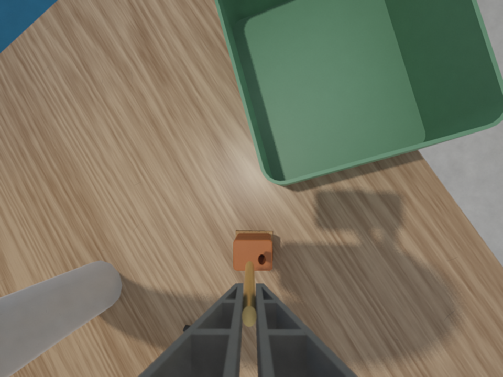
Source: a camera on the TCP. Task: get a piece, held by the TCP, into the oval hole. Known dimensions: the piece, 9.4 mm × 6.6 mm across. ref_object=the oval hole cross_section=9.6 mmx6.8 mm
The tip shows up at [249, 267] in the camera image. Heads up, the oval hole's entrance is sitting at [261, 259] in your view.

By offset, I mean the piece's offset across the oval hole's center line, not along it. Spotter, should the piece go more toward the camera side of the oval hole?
No

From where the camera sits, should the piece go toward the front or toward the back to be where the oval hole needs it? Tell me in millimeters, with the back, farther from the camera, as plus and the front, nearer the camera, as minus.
+7.1 mm

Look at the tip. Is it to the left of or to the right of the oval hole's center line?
Left

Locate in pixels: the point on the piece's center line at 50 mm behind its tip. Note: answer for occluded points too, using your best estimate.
[249, 303]

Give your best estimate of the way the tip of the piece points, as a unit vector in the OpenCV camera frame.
[0.00, 0.00, 1.00]

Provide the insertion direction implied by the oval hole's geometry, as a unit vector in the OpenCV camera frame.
[0.05, 0.00, 1.00]

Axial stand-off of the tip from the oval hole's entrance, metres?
Hard to tell from this far: about 0.0290 to 0.0510 m. A closer look would help.

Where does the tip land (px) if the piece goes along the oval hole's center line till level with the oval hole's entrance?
[252, 251]
